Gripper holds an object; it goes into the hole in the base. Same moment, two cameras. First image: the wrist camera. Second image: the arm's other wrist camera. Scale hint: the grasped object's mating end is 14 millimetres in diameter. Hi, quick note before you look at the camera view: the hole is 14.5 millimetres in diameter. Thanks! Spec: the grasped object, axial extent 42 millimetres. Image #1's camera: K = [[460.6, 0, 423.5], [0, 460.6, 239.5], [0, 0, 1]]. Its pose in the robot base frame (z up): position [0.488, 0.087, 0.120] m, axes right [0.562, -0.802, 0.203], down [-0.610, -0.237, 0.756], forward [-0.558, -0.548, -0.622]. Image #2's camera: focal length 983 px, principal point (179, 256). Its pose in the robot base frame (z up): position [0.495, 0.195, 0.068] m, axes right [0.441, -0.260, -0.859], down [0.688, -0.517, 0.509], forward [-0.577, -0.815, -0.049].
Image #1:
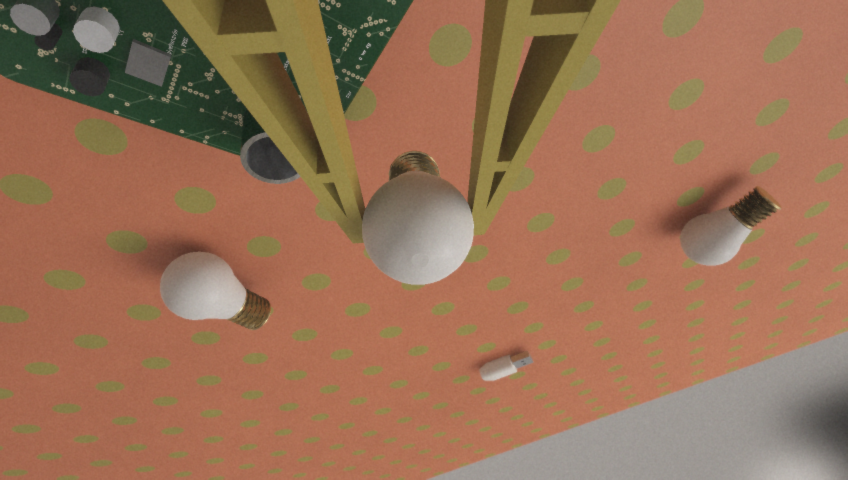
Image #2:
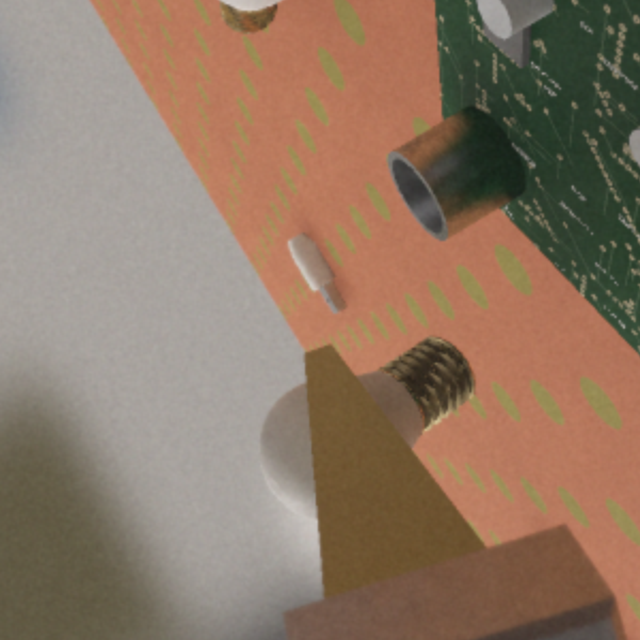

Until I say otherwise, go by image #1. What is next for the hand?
Swing the object's tail end 9° right and 18° farther from the camera, pivoting on its leading end. Move the object 35.7 mm left and 5.7 mm closer to the camera. Then push it straight in.

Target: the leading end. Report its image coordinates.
(414, 173)

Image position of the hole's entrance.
(275, 159)

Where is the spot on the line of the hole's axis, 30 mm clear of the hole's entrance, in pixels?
(276, 247)

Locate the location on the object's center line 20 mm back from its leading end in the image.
(416, 208)

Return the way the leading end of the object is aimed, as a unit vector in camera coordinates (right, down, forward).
[-0.05, -0.54, 0.84]

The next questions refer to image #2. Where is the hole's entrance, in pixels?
(417, 196)

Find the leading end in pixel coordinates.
(449, 367)

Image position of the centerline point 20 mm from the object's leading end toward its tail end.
(369, 422)

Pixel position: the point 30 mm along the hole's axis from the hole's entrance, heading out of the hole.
(263, 288)

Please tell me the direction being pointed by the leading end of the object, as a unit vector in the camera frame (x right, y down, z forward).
[0.81, -0.44, 0.39]

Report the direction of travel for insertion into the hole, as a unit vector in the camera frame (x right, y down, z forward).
[0.86, -0.51, 0.05]

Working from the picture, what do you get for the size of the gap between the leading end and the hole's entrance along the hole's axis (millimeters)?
5.9

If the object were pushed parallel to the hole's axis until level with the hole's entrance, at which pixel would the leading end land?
(476, 351)

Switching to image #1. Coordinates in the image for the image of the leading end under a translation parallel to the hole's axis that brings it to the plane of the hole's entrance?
(410, 159)

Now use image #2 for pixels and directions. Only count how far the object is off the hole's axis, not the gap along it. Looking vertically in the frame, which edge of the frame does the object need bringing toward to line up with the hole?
The top edge

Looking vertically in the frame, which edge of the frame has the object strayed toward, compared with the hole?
The bottom edge
